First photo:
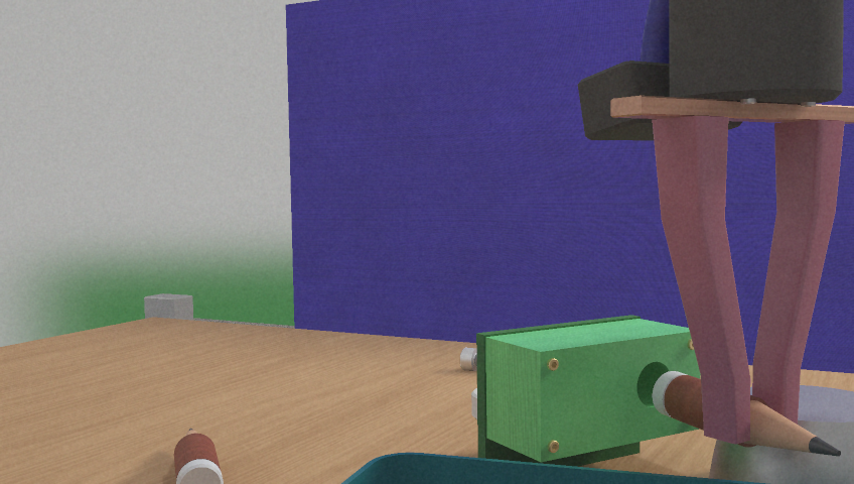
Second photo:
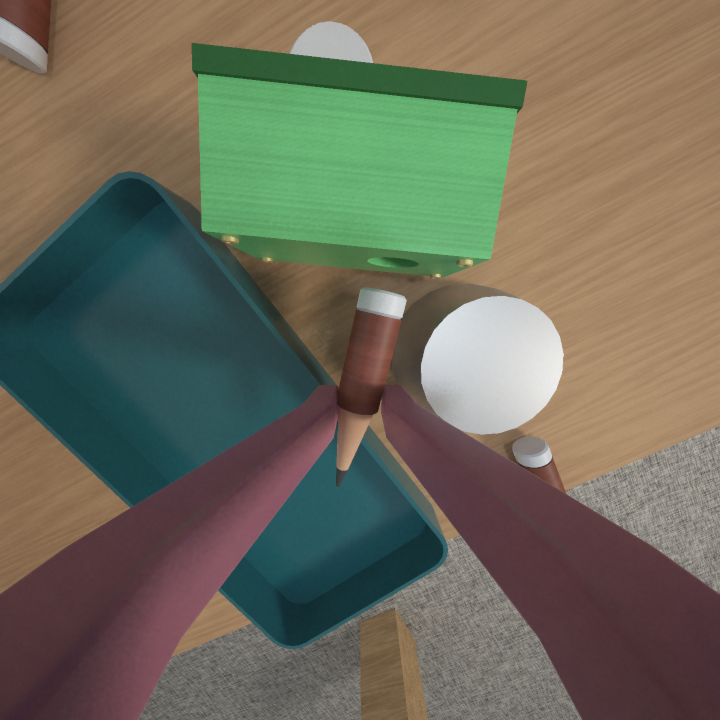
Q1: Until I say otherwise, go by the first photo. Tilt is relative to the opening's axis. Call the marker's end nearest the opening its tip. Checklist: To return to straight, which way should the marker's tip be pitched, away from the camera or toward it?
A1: The tip should be pitched 7° toward the camera.
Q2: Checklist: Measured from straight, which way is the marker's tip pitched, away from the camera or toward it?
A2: The tip is pitched 7° away from the camera.
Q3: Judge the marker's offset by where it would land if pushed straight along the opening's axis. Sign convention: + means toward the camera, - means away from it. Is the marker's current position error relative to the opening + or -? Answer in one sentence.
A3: The error is +.
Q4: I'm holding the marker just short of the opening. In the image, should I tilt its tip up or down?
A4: Down
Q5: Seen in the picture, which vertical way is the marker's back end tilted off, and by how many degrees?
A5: Down, 3°
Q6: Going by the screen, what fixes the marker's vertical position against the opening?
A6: Bring it higher
